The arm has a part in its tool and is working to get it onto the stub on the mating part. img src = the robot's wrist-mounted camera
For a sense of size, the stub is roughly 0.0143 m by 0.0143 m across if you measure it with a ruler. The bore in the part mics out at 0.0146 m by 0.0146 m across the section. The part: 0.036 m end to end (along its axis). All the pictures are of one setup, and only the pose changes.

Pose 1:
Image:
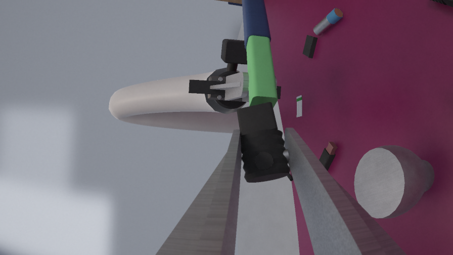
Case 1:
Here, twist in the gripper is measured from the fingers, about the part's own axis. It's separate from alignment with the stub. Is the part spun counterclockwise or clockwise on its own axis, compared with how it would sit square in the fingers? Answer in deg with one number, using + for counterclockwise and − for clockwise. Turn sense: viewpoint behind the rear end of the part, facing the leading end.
+8

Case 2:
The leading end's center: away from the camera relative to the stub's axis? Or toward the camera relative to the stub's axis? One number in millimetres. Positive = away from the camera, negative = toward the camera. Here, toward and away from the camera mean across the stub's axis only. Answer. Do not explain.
-1.6

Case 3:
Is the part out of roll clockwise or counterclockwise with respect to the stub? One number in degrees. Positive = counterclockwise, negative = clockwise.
+20
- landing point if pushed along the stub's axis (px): (255, 102)

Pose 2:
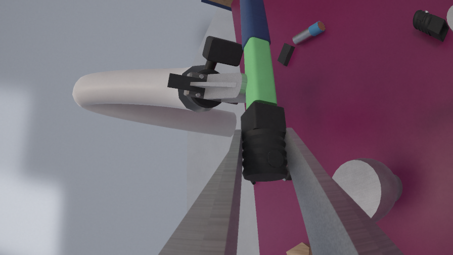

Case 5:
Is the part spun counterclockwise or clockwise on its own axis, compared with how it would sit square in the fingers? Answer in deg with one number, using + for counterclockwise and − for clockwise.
-25

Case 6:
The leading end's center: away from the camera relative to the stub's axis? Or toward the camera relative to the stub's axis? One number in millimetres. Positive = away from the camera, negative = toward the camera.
0.0

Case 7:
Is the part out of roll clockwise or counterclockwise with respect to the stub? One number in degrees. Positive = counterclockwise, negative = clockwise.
0
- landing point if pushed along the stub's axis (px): (261, 107)

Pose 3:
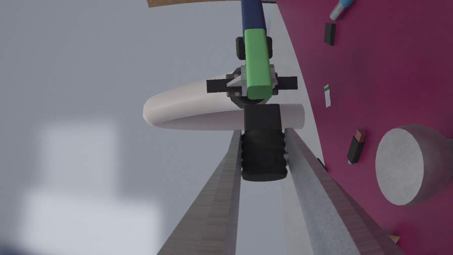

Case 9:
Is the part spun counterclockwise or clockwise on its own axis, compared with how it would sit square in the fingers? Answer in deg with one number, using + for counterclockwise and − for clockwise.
0

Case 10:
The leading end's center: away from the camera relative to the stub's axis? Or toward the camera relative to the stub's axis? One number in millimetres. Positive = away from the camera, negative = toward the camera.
0.0

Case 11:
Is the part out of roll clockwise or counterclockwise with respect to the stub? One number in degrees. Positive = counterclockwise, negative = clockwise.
0
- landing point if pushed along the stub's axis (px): (259, 92)

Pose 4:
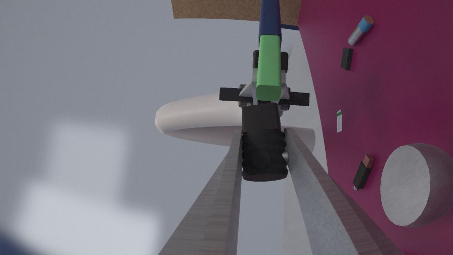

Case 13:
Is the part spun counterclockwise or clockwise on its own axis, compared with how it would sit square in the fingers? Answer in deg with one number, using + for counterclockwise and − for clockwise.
+11

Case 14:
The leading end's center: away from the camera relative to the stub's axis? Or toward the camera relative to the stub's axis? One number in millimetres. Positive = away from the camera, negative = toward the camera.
0.0

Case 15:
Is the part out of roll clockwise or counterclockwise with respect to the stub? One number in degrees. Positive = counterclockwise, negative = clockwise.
+11
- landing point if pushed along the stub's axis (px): (263, 93)

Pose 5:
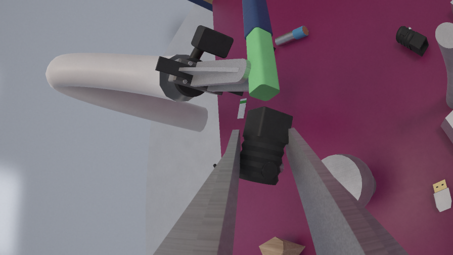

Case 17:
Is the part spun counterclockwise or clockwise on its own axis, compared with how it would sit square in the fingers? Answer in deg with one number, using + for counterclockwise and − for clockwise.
-28

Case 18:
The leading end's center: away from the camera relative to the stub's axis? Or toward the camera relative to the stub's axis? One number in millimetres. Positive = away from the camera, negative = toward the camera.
-3.4

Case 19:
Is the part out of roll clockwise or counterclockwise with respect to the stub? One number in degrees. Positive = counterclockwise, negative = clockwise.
+6
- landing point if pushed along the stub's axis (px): (267, 89)

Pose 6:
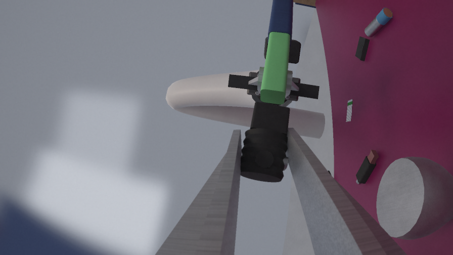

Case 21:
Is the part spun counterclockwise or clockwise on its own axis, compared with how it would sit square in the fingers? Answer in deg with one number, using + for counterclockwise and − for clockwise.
-4

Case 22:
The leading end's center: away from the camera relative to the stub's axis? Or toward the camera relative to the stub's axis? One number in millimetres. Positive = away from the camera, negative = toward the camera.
-1.8

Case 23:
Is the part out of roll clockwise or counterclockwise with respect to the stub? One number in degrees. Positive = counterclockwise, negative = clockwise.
-5
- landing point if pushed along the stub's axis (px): (272, 95)

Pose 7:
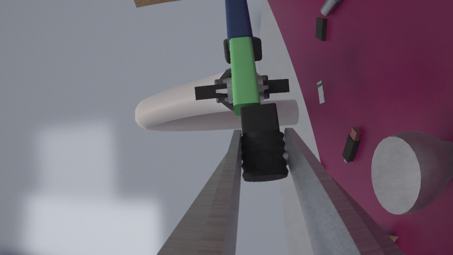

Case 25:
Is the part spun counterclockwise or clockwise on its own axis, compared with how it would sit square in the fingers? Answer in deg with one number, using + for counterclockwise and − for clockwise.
+6

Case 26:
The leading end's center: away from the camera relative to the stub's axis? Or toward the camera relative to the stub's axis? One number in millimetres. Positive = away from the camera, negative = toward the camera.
+2.0

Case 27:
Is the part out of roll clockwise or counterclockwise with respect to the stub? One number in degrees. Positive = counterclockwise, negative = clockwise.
+6
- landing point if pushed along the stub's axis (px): (259, 110)

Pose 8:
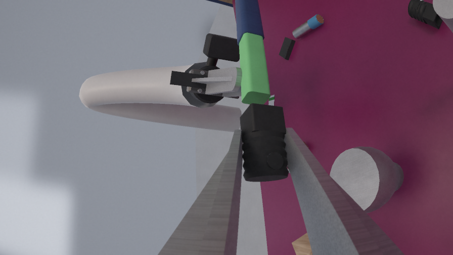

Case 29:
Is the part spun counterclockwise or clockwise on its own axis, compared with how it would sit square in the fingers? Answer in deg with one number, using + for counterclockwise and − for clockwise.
-22

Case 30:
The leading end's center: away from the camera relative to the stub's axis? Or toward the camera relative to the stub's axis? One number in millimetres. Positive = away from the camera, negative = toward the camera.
-4.4

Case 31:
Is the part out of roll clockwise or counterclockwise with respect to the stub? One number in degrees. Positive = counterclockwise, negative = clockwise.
0
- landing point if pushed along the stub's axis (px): (259, 94)
